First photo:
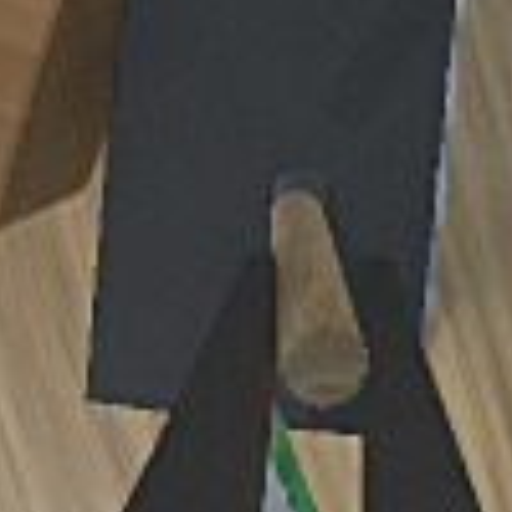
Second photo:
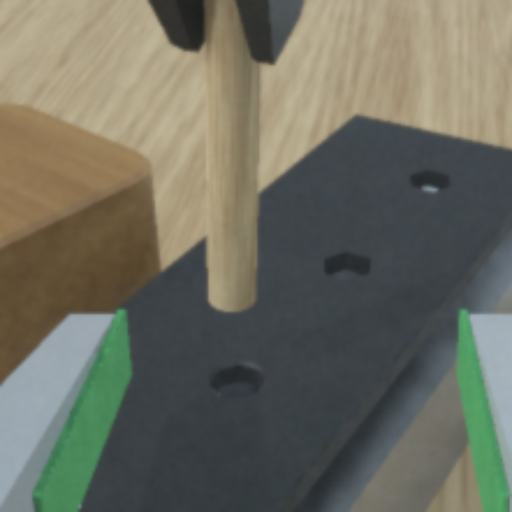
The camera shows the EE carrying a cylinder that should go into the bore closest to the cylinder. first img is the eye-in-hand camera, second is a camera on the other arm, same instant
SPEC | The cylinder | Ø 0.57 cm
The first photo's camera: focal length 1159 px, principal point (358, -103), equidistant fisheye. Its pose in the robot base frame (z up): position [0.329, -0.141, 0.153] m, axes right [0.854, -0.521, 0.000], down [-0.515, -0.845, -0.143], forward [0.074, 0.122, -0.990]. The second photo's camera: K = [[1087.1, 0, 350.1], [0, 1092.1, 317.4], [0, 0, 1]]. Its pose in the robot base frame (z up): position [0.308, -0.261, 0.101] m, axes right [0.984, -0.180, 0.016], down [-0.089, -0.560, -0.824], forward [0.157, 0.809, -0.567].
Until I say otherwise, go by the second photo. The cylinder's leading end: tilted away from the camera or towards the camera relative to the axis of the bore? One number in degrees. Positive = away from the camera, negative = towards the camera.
+6
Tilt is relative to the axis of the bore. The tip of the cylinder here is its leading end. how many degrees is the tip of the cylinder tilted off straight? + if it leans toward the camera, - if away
-6°
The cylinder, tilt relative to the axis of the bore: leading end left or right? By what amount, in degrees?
left, 3°
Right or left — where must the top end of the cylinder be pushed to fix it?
It must be pushed to the left.
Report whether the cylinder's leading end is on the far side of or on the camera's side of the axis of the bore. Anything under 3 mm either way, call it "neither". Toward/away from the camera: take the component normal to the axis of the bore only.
neither
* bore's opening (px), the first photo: (299, 193)
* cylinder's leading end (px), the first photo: (297, 216)
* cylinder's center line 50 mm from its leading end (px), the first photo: (323, 363)
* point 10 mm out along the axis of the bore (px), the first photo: (295, 203)
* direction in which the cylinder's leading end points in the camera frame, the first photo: [-0.09, 0.08, 0.99]
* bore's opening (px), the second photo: (237, 379)
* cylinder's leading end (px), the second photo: (232, 296)
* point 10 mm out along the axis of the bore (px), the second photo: (234, 313)
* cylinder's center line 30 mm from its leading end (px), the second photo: (233, 66)
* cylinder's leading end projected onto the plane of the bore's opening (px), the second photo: (236, 384)
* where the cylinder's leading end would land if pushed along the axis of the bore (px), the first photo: (303, 202)
